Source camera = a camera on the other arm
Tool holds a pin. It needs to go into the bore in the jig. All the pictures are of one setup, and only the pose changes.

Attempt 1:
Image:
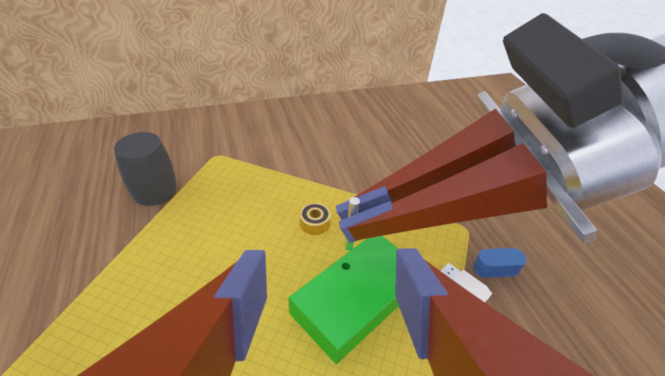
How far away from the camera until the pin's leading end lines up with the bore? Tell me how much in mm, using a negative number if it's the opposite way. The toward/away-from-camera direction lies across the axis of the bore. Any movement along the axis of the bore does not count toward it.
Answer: 0.0
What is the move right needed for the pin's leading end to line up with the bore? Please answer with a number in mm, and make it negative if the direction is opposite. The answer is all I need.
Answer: 0.0
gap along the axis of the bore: 22.4 mm

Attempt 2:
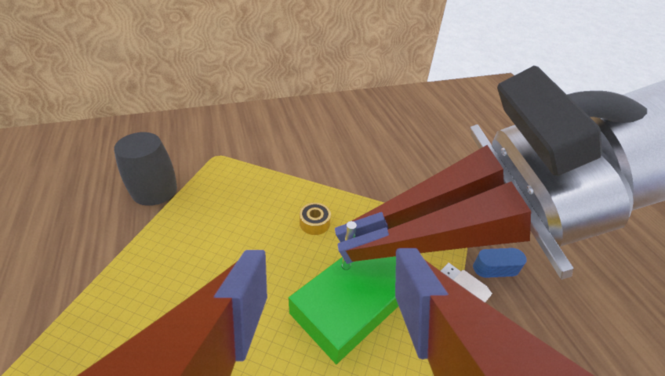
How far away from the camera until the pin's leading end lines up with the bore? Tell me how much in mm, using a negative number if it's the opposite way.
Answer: 0.0
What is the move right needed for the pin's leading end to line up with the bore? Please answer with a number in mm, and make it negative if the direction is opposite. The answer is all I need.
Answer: -0.1
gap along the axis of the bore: 0.3 mm

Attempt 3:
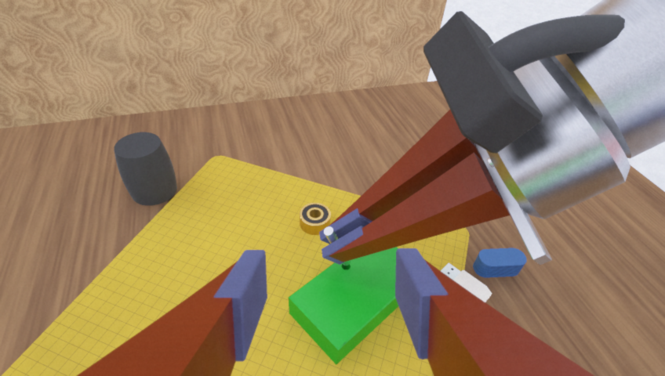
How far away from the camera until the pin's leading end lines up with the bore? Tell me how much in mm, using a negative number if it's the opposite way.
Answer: -1.1
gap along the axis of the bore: 4.1 mm

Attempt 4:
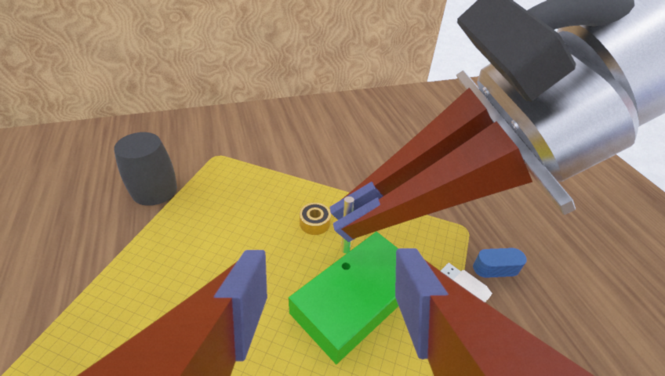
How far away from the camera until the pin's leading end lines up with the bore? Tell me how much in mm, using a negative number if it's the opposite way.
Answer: -3.0
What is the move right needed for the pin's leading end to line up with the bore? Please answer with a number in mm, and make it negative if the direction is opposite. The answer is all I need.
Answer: +1.7
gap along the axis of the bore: 14.5 mm

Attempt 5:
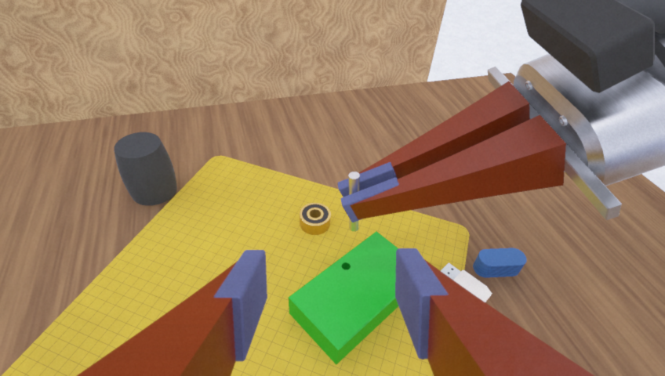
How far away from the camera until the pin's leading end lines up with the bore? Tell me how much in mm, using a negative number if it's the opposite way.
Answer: +0.3
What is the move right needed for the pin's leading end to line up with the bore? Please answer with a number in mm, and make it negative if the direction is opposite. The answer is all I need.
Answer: -1.8
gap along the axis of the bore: 43.3 mm

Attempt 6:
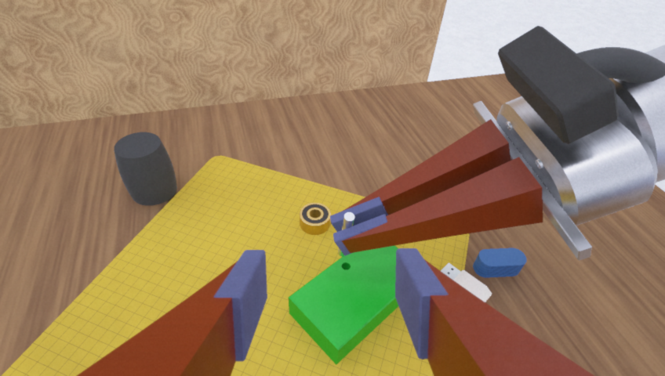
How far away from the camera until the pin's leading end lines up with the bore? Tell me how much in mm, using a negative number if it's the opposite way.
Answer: +2.6
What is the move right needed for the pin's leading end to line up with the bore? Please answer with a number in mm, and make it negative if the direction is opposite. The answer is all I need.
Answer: +3.7
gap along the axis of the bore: 18.7 mm

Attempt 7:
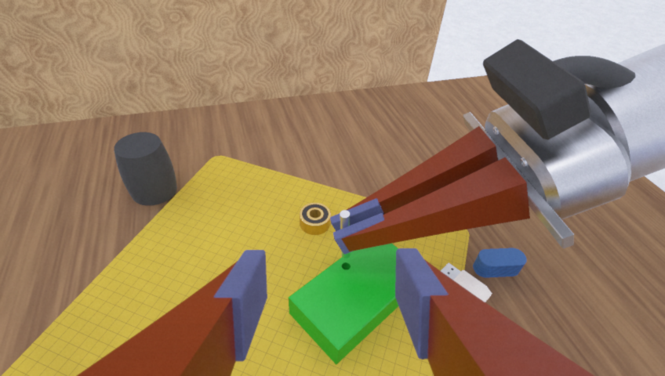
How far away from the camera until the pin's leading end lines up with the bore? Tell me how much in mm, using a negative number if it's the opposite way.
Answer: -3.0
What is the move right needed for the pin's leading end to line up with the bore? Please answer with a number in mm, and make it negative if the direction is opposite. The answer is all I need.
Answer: +1.2
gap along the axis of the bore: 9.4 mm

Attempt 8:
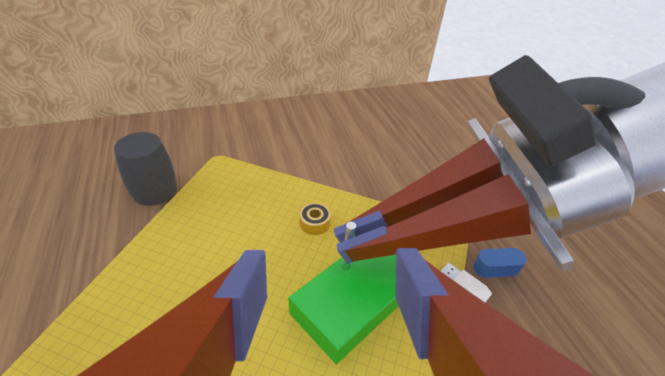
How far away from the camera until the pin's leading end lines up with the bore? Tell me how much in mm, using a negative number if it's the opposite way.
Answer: 0.0
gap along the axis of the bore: 0.2 mm
